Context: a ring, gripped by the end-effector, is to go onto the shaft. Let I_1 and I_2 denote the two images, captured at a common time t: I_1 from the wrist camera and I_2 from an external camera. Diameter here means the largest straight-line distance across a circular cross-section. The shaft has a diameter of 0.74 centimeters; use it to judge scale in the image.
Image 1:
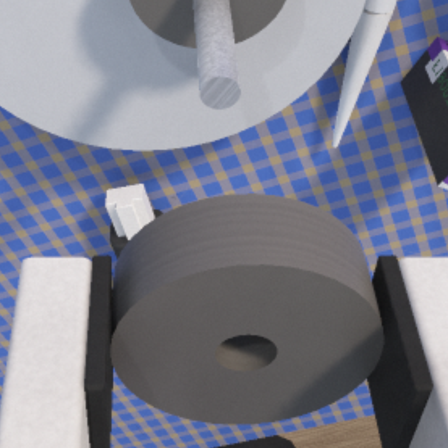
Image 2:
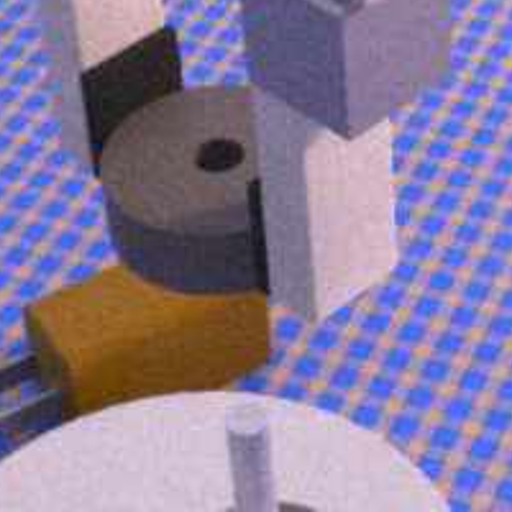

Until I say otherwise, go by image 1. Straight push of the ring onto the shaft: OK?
Yes. It's lined up and straight, so slide it straight on.
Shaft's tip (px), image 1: (220, 93)
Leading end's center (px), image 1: (238, 281)
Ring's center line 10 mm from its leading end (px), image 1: (244, 339)
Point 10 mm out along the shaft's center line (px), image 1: (223, 129)
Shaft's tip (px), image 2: (246, 418)
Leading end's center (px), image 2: (224, 217)
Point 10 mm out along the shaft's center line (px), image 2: (242, 373)
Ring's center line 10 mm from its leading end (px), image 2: (218, 166)
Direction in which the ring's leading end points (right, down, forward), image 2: [0.06, 0.85, 0.52]
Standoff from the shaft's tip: 43.1 mm
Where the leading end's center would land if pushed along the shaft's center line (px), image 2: (245, 419)
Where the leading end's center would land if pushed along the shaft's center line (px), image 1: (220, 94)
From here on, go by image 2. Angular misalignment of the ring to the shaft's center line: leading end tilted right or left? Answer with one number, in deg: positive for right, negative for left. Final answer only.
0
